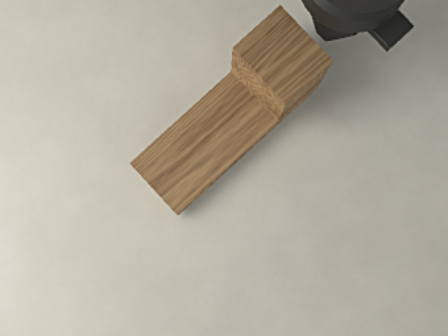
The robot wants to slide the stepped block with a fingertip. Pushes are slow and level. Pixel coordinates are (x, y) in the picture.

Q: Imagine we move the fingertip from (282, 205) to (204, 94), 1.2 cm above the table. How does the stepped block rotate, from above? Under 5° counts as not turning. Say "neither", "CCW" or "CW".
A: CW
